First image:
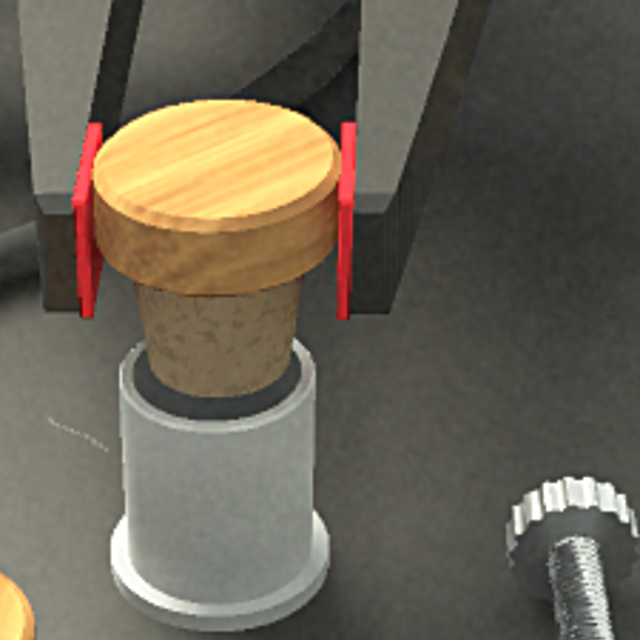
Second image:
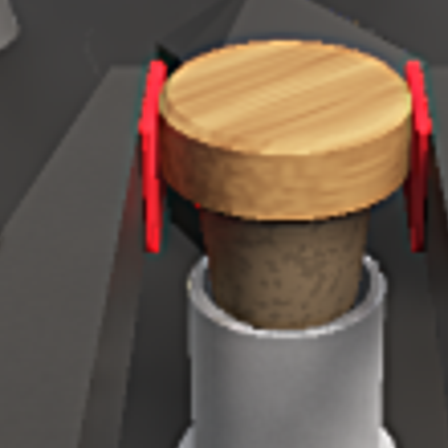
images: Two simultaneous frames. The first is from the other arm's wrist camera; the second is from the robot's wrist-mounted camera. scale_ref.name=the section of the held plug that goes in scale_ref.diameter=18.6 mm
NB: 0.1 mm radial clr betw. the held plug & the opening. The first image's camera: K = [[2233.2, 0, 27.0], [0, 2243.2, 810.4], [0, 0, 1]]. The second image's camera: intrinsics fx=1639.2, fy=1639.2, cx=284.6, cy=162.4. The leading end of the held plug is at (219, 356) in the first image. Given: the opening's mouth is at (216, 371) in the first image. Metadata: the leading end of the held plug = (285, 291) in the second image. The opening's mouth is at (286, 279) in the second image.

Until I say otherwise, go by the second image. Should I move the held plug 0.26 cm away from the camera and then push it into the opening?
Yes. It's already straight, so go ahead.
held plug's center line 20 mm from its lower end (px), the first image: (217, 195)
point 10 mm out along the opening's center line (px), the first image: (215, 292)
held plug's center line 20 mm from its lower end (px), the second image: (285, 126)
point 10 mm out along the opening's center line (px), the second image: (286, 200)
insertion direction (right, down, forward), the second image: [0.00, 0.89, 0.46]
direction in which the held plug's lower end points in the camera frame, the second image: [0.00, 0.89, 0.46]
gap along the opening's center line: 0.01 cm
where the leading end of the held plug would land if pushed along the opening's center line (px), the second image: (285, 292)
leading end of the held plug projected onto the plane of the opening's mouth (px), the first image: (219, 357)
